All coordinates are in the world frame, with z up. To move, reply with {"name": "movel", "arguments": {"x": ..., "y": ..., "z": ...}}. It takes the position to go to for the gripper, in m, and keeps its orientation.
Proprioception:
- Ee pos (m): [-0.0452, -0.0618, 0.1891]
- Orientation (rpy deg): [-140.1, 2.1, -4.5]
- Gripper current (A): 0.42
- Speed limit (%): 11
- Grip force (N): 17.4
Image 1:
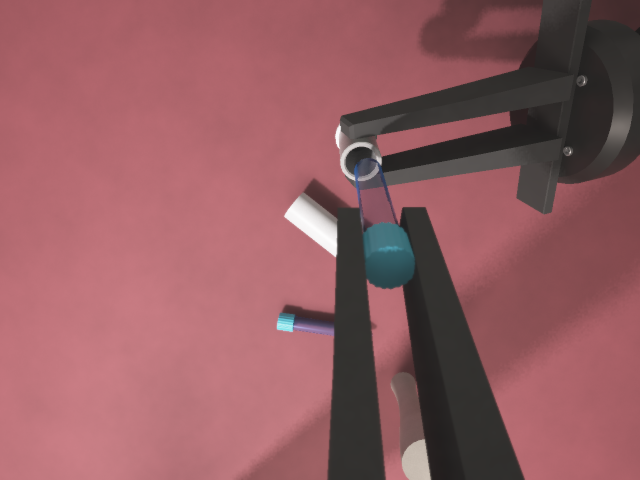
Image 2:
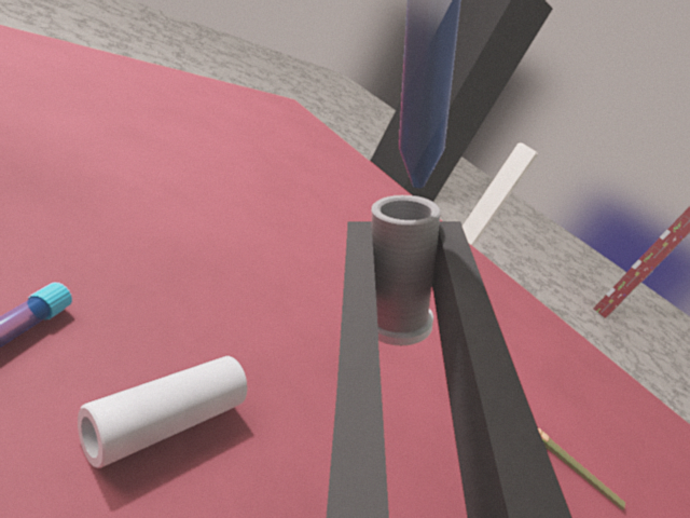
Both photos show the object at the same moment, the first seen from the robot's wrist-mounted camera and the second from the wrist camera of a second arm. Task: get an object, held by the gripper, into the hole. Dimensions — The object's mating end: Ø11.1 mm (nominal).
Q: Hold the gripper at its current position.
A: {"name": "movel", "arguments": {"x": -0.0452, "y": -0.0618, "z": 0.1891}}
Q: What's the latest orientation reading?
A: [-140.1, 2.1, -4.5]
